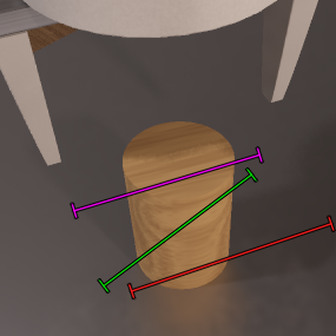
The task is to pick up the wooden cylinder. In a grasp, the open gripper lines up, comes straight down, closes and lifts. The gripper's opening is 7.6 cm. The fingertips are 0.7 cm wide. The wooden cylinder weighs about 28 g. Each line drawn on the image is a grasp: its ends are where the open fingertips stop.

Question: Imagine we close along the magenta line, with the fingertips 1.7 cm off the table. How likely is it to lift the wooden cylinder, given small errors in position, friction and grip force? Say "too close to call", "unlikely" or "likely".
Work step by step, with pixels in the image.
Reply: Open fingertips: [74, 210] and [259, 154]
Way in: clear.
The fingers overlap it by 3.0 cm from their tips.
They meet a corner or a slope.
That's too steep for friction to hold.
Answer: unlikely
